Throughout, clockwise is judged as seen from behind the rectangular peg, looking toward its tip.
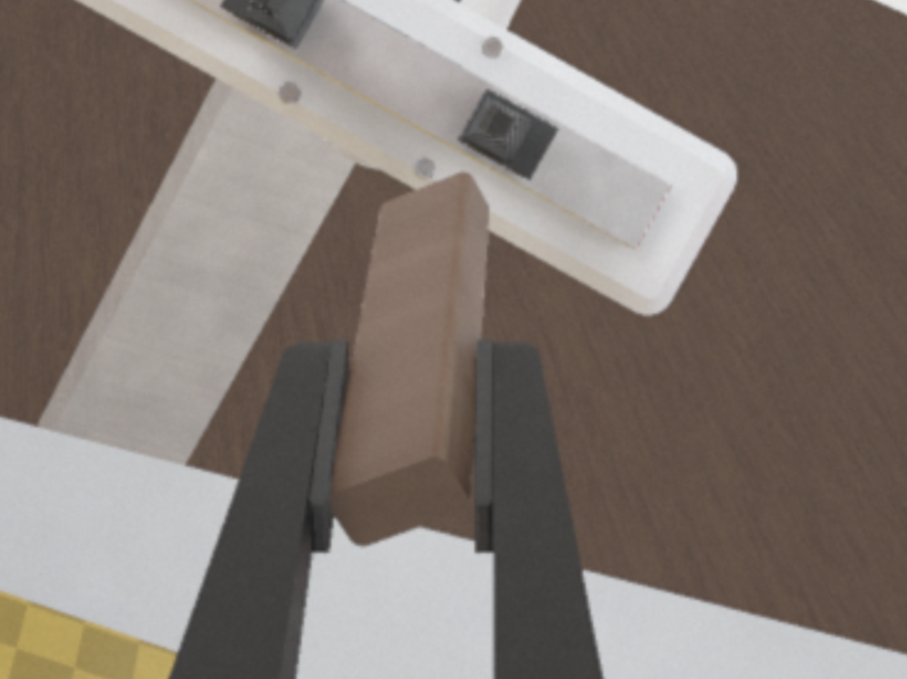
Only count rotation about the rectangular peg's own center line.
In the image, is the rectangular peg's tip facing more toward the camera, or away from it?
away
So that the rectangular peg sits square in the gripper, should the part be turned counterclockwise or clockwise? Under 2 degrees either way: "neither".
clockwise
